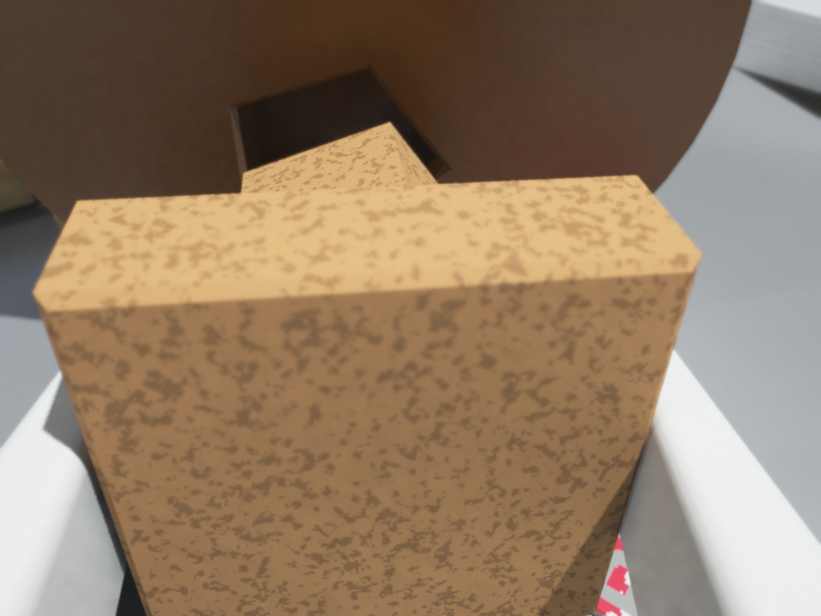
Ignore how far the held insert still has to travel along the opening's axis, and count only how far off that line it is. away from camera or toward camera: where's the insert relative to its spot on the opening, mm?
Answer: toward camera, 0.7 mm

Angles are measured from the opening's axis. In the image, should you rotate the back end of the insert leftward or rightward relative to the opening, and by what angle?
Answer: Leftward, 4°

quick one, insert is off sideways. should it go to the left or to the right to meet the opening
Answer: to the left

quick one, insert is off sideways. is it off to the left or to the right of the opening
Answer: to the right

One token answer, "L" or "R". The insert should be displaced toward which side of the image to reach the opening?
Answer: L

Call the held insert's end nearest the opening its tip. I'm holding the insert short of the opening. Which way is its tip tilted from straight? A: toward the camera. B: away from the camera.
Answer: B

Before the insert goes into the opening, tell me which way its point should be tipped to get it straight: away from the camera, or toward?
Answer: Toward
